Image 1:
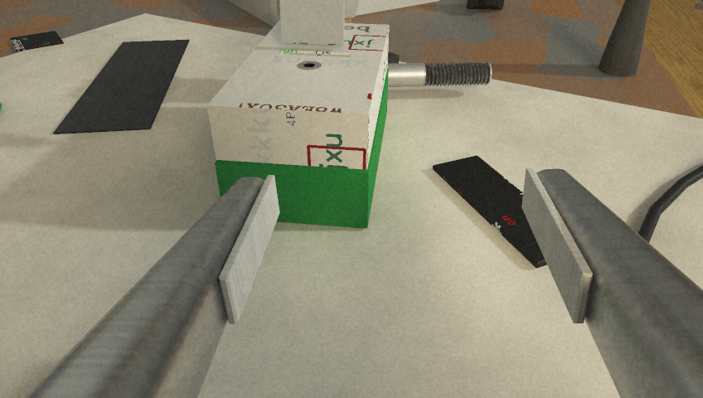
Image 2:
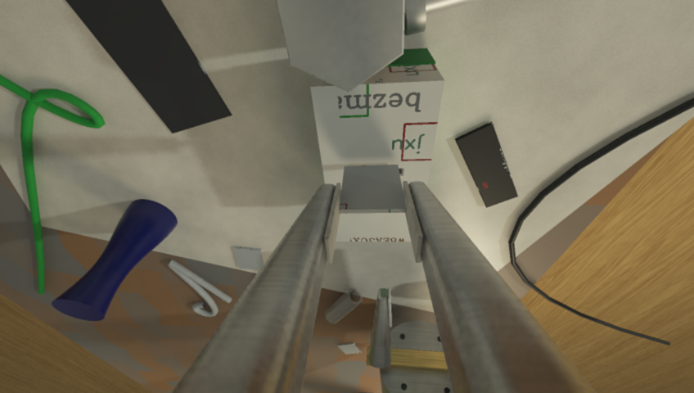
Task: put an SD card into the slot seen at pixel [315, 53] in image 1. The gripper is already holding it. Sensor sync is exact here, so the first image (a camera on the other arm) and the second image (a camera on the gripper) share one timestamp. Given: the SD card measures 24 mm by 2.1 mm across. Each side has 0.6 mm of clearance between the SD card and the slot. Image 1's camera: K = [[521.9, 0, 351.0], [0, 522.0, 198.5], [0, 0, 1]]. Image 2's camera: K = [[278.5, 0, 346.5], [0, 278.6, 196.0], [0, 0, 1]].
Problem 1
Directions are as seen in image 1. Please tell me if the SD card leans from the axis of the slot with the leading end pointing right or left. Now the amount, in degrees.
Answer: 1 degree left

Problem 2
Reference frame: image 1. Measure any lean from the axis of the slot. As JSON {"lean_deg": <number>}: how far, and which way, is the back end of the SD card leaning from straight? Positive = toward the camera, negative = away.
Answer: {"lean_deg": -6}

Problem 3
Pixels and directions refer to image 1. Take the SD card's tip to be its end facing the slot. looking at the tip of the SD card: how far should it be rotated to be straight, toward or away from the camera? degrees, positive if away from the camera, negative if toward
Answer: +6°

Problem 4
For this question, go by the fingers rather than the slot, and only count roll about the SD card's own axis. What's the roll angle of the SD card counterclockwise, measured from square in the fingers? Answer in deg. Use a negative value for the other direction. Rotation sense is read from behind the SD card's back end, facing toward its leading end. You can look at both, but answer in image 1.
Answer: 0

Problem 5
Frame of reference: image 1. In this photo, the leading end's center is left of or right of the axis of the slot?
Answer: left

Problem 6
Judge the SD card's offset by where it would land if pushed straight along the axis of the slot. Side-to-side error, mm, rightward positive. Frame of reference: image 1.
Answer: -0.9 mm

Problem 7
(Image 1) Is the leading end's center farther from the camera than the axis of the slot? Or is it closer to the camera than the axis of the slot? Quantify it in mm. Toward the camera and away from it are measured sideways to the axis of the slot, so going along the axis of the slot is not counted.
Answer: 4.9 mm farther
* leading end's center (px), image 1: [312, 44]
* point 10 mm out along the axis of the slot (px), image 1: [314, 26]
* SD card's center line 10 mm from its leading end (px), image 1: [312, 16]
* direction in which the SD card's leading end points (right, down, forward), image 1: [-0.01, 0.88, 0.47]
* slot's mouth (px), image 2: [374, 172]
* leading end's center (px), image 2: [370, 167]
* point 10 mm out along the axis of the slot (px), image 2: [375, 186]
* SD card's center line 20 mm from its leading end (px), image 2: [371, 192]
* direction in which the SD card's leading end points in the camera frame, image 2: [0.06, -0.58, 0.81]
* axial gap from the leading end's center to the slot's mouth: 2.1 mm
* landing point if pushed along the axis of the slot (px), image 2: [370, 164]
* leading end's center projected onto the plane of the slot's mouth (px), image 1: [313, 49]

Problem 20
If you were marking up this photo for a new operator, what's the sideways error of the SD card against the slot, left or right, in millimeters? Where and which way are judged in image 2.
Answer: Left, 1.8 mm

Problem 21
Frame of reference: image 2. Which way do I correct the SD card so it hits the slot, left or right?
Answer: right
